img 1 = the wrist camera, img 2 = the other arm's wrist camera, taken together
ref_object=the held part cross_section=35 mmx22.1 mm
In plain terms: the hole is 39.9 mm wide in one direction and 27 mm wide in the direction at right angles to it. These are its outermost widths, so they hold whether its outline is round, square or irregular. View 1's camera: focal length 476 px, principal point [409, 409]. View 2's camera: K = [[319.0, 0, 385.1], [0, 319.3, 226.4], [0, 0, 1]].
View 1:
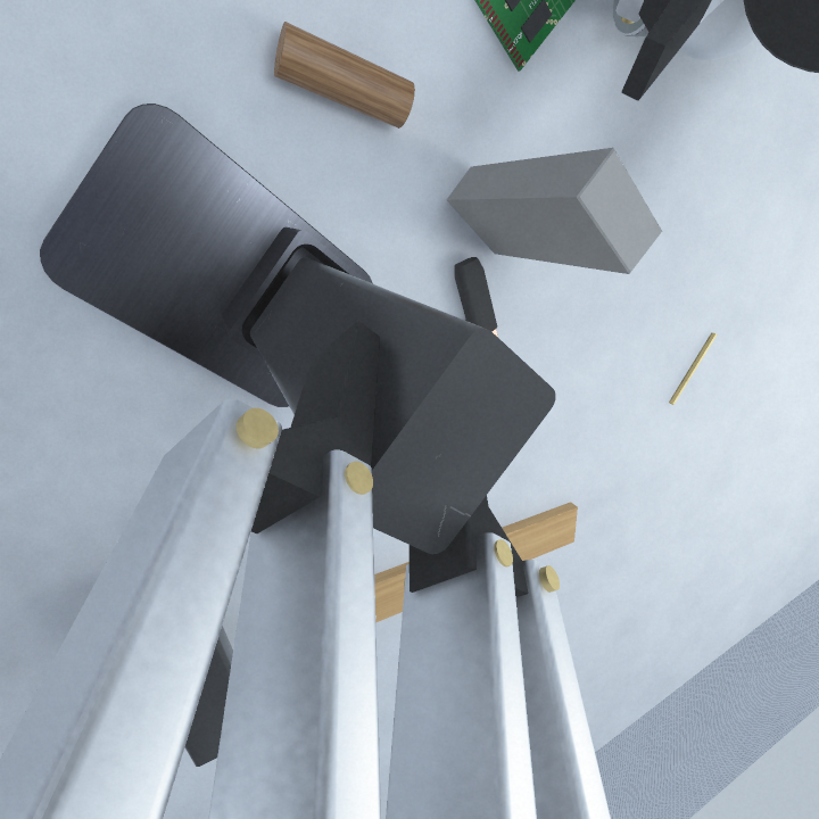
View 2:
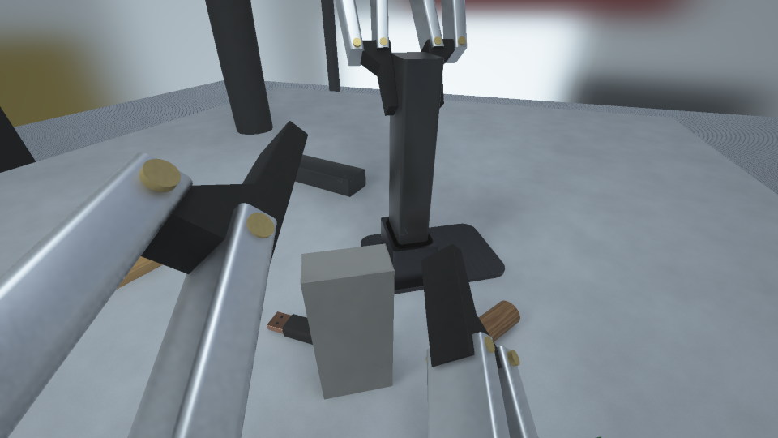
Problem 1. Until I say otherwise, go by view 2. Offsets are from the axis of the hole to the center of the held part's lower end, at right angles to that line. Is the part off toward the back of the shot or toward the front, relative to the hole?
Toward the back
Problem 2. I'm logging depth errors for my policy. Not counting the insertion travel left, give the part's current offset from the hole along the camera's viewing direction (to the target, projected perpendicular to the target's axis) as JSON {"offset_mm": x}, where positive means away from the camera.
{"offset_mm": 1}
